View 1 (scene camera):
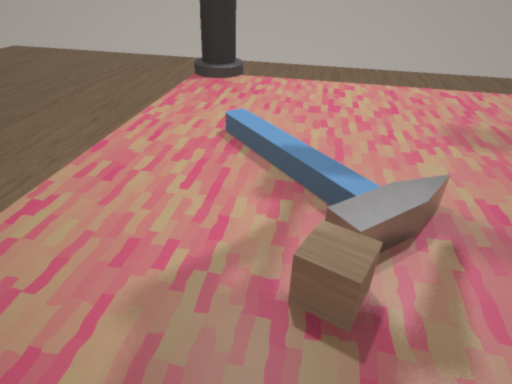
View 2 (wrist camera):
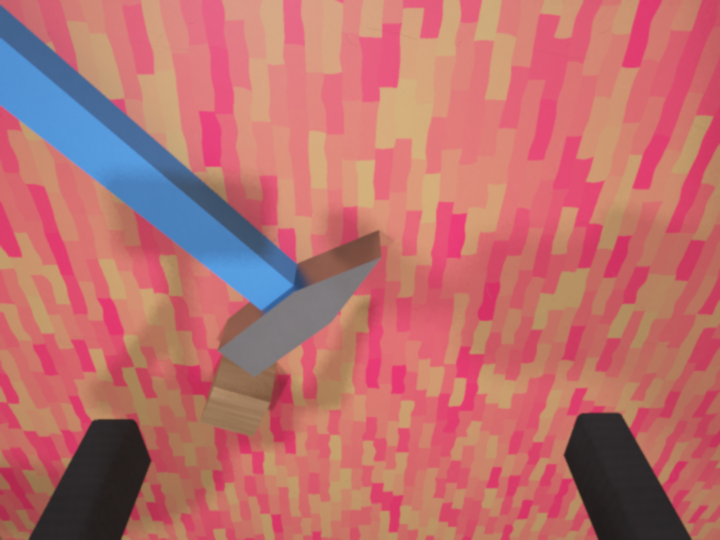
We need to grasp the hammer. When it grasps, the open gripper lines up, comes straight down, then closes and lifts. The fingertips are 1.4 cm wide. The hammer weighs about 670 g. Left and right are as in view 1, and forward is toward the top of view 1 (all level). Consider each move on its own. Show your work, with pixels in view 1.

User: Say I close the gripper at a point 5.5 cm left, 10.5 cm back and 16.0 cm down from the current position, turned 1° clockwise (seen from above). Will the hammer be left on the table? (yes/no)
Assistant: Open fingertips: (313, 235) and (476, 255)
Their height above the table: 1.1 cm
Way in: clear.
The fingers overlap it by 1.8 cm from their tips.
They meet a corner or a slope.
That's too steep for friction to hold.
Answer: yes

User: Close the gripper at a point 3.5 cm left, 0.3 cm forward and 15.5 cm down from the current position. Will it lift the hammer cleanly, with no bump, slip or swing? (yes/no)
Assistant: Open fingertips: (319, 156) and (434, 167)
Their height above the table: 1.6 cm
Way in: a finger hits the hammer at (309, 147).
Answer: no
